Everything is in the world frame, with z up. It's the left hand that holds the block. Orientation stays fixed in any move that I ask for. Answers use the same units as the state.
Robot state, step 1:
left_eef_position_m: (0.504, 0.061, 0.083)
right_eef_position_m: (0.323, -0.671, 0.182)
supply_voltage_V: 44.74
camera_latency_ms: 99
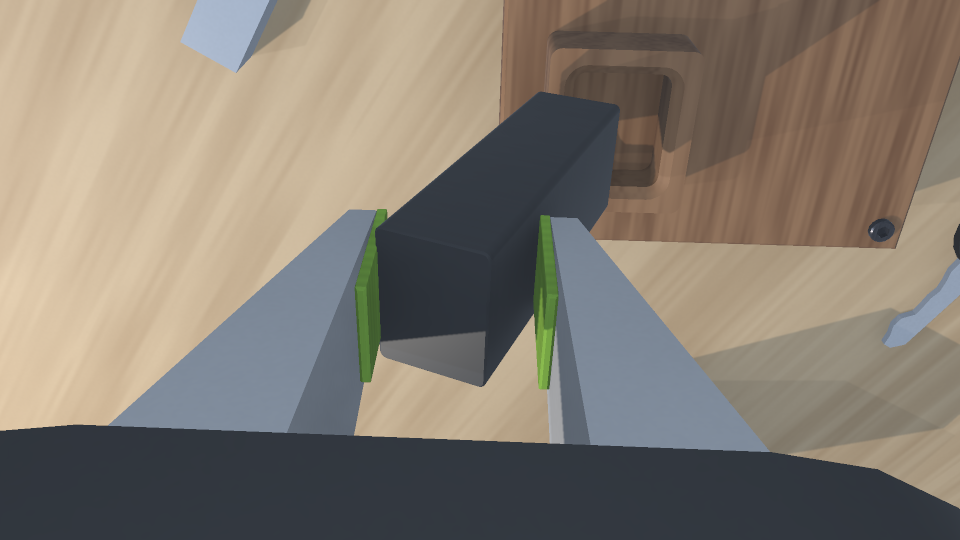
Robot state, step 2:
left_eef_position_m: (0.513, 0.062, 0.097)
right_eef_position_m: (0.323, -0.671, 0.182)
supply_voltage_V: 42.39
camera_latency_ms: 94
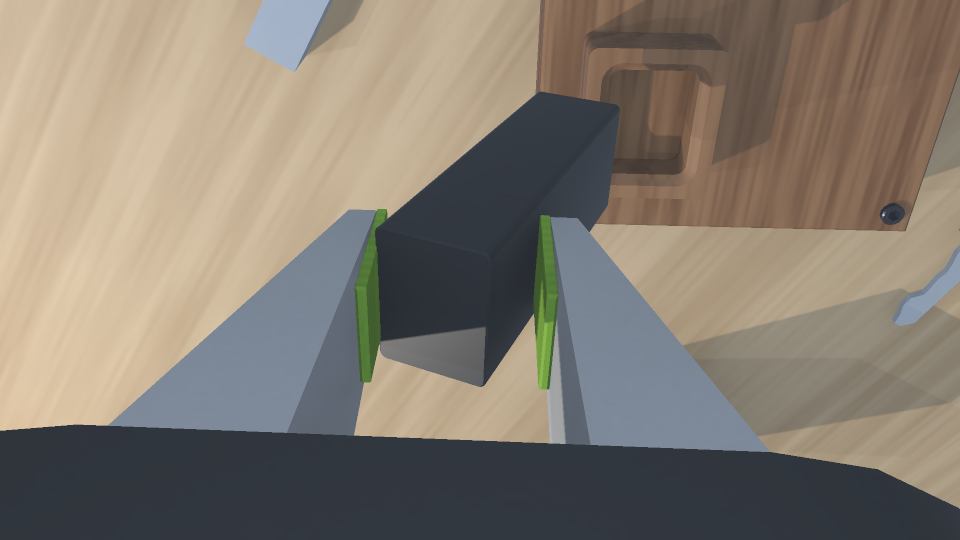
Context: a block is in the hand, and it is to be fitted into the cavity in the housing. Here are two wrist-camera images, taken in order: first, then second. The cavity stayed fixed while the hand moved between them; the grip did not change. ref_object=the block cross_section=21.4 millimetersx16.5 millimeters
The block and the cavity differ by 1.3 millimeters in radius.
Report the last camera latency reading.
94 ms

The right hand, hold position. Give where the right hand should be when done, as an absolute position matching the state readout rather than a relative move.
(0.323, -0.671, 0.182)
